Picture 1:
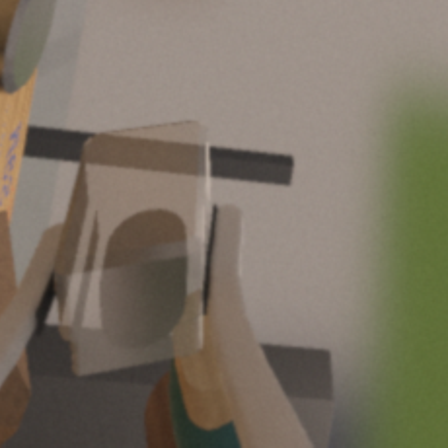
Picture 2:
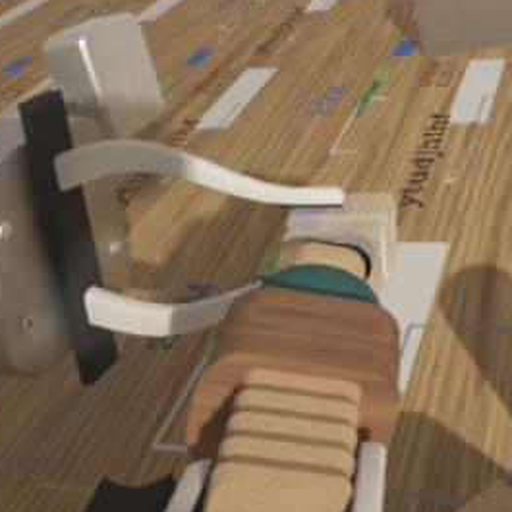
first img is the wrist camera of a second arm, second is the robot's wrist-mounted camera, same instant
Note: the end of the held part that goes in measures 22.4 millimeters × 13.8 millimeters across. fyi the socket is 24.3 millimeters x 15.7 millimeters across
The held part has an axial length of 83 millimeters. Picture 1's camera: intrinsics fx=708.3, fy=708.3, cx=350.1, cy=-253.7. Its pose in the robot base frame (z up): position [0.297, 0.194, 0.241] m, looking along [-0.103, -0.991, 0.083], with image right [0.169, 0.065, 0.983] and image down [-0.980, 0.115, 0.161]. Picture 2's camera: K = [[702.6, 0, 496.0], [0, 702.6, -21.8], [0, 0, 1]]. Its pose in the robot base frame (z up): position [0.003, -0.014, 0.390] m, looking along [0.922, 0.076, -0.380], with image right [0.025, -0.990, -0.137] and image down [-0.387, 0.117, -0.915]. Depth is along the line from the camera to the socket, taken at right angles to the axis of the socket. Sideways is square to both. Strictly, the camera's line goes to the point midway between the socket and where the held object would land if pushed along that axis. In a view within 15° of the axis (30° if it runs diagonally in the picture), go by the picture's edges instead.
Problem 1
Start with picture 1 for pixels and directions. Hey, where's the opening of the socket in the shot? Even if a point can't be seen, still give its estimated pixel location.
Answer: [146, 287]

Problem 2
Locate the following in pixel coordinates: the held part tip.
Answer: [209, 335]

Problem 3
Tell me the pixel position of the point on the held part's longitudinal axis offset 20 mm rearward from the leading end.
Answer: [216, 402]

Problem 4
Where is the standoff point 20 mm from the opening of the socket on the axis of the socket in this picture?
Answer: [152, 371]

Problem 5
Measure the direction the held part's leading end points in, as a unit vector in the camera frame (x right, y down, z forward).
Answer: [-0.02, -0.96, -0.28]

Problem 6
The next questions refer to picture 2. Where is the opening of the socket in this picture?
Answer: [333, 266]

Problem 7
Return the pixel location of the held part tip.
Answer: [326, 265]

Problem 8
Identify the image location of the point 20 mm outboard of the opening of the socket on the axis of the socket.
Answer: [317, 308]

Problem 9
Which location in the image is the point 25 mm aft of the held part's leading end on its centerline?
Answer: [314, 322]

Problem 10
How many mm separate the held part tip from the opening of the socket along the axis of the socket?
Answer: 16.9 mm

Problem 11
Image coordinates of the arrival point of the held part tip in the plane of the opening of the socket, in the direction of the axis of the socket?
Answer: [339, 233]

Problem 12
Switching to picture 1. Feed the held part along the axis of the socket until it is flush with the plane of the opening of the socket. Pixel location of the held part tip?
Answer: [205, 266]

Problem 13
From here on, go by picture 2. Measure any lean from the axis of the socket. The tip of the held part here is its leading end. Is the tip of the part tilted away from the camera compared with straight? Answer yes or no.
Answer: yes

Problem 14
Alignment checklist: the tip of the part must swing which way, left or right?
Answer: right

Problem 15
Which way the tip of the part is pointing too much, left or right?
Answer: It points too much to the left.

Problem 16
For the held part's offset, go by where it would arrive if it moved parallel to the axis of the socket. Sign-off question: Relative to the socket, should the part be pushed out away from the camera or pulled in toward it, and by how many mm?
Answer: Out away from the camera, 11.6 mm

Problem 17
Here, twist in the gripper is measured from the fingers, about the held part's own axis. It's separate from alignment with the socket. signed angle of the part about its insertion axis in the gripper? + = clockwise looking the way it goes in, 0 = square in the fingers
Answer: +16°

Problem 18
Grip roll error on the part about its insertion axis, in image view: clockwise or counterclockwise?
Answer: clockwise

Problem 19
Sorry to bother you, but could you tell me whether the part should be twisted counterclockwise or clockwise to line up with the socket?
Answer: Counterclockwise

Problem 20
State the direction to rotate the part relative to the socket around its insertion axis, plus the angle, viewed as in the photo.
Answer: counterclockwise, 16°
